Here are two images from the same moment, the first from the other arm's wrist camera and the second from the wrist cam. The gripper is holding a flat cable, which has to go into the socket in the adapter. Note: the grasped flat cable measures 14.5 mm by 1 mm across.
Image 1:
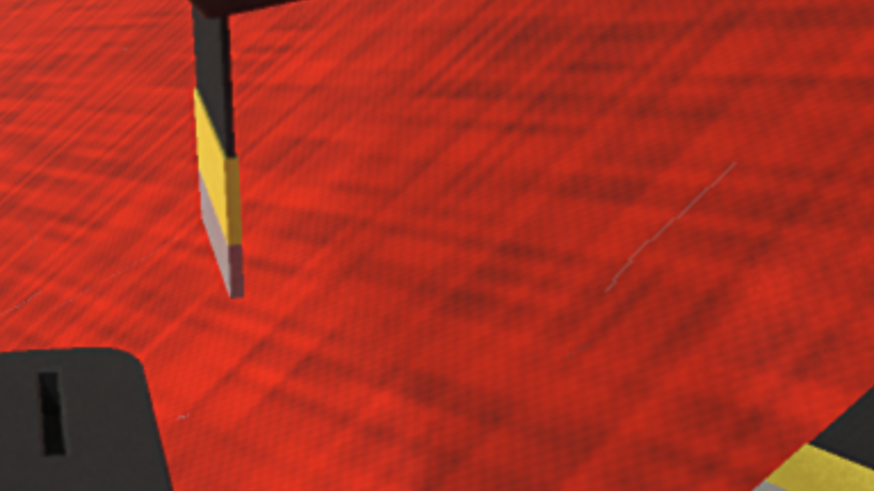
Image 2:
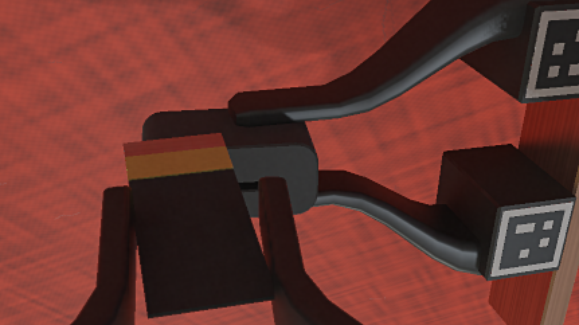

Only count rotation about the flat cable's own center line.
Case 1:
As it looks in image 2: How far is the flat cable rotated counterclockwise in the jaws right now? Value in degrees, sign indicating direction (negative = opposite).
0
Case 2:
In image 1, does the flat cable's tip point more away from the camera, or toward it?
away
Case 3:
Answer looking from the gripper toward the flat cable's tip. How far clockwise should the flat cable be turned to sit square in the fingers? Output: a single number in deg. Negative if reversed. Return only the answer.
0
